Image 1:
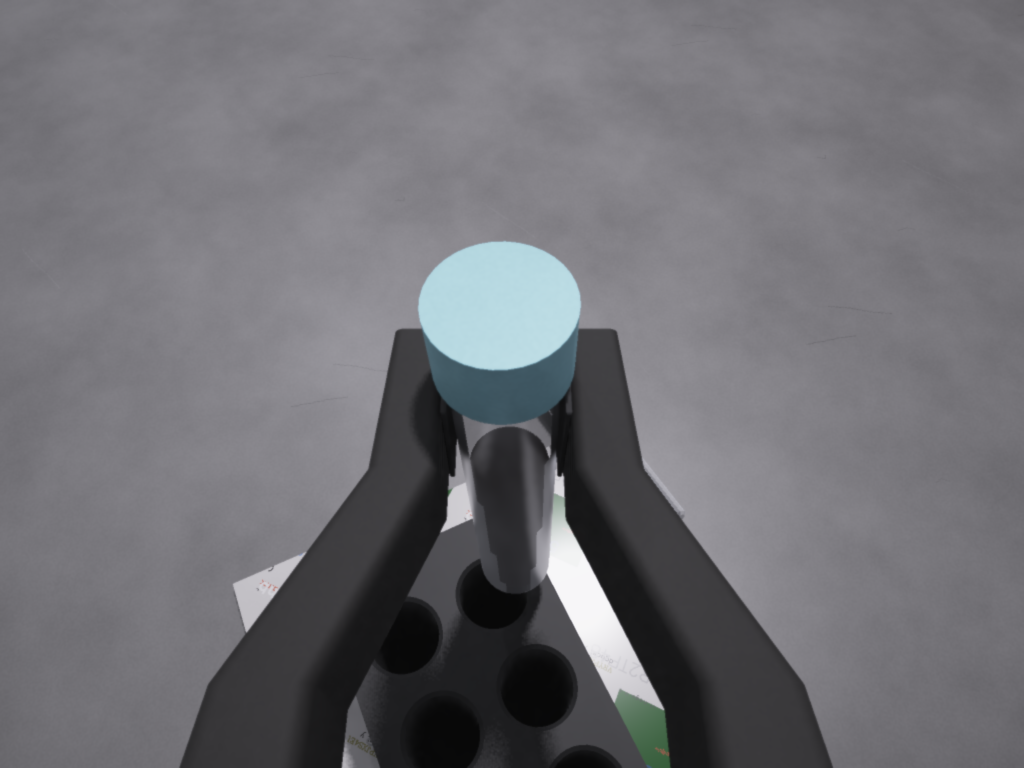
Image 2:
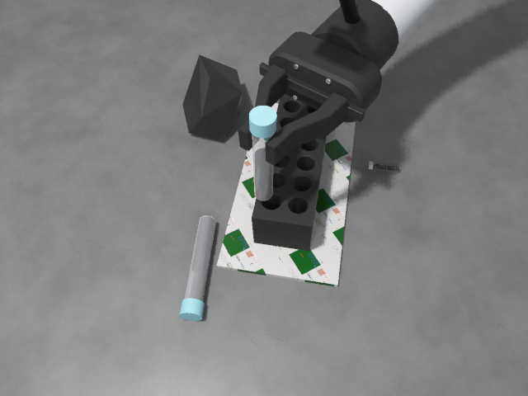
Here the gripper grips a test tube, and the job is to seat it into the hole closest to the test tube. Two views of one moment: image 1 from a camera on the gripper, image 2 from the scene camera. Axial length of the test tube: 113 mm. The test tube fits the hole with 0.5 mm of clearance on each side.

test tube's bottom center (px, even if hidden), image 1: [515, 560]
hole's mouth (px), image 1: [493, 593]
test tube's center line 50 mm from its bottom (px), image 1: [510, 486]
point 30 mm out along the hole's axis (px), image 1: [491, 559]
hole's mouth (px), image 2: [271, 201]
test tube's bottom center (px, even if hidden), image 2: [263, 193]
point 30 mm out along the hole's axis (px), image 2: [271, 183]
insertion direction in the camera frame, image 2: [0.03, 0.56, 0.82]
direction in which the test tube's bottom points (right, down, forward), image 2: [0.01, 0.55, 0.83]
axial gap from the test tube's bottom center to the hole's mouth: 14.0 mm
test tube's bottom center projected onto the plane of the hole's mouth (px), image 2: [264, 201]
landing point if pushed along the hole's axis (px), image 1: [514, 575]
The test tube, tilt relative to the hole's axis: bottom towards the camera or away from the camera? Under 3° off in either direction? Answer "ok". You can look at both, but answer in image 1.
ok
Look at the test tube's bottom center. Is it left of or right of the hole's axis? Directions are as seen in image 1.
right
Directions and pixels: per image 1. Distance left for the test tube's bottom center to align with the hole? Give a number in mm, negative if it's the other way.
6.2
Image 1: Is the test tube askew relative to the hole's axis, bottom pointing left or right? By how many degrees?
right, 1.8°
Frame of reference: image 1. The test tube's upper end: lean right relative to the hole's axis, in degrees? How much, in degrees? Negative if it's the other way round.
-1.8
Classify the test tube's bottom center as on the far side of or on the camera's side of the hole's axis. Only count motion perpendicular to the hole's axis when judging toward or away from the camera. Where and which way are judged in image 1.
far side
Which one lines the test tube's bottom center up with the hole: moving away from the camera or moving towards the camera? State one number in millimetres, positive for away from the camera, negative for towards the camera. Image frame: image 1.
-4.9
